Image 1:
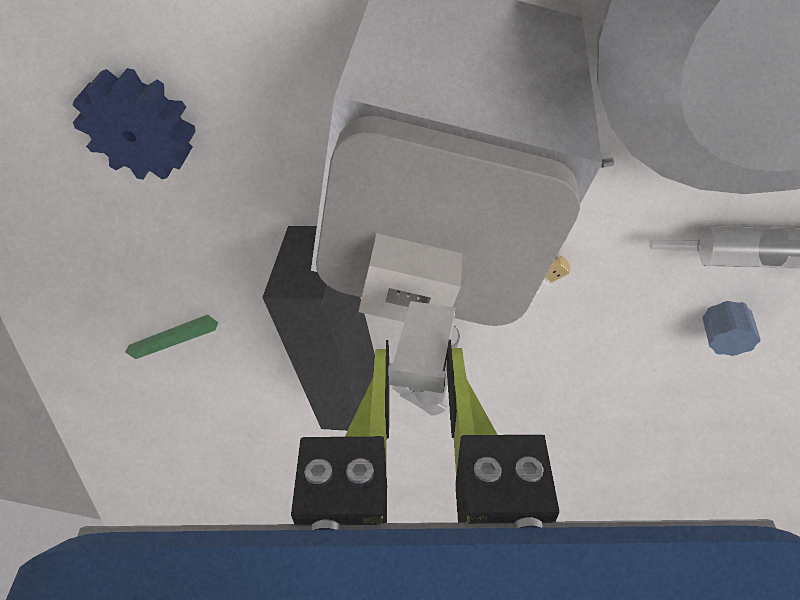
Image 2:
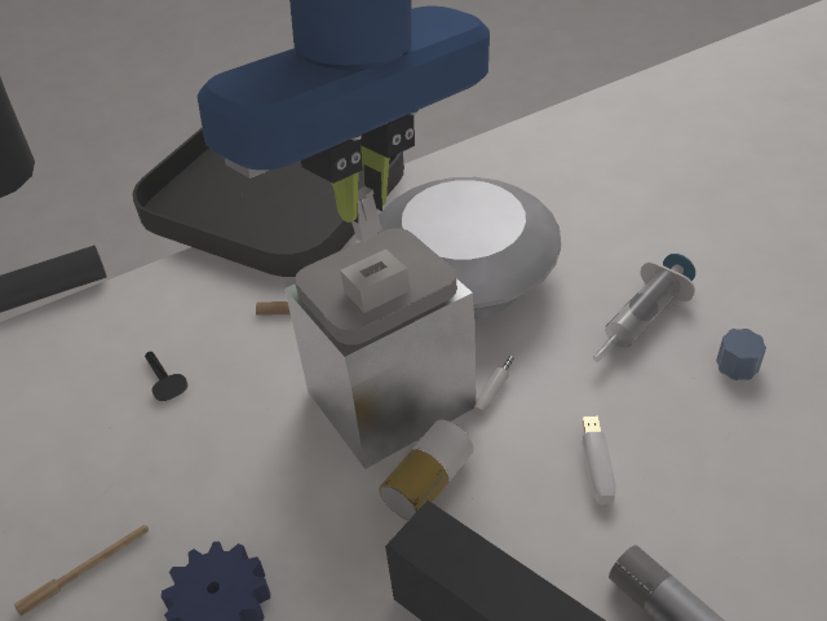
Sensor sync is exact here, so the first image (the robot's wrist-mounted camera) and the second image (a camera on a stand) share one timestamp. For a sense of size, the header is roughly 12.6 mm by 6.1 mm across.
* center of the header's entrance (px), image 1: (407, 299)
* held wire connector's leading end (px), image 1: (432, 310)
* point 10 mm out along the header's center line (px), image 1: (404, 325)
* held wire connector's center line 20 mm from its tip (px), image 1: (419, 368)
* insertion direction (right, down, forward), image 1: [0.11, -0.71, 0.69]
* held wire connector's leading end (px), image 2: (369, 234)
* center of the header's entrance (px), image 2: (373, 269)
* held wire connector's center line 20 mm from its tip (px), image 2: (360, 202)
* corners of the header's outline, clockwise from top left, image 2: (359, 271), (381, 261), (387, 267), (365, 277)
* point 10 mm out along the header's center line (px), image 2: (370, 252)
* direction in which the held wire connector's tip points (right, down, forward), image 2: [0.18, 0.71, 0.68]
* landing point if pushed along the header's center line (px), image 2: (372, 254)
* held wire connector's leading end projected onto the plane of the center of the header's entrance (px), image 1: (435, 279)

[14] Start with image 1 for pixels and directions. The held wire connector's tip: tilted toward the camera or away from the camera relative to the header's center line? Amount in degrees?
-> away, 0.8 degrees

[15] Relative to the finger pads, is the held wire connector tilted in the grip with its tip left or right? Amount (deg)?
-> right, 12.0 degrees

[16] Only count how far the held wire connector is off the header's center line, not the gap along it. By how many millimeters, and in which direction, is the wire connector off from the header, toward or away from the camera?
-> 9 mm toward the camera

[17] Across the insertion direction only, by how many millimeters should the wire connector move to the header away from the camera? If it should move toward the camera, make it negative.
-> +9 mm

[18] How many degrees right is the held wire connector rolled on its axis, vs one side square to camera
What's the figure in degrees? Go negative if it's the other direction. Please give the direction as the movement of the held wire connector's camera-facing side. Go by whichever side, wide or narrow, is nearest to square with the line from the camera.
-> -7.7

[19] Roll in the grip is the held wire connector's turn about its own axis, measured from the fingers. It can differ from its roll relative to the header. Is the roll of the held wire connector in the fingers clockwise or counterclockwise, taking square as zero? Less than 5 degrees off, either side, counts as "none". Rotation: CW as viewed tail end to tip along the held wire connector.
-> none

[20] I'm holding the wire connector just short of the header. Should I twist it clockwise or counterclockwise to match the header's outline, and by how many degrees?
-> Clockwise, 12.6 degrees.

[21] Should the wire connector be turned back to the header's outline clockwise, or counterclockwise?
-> clockwise

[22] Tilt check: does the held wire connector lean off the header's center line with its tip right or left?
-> right

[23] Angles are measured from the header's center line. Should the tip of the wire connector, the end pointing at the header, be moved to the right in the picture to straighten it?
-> No
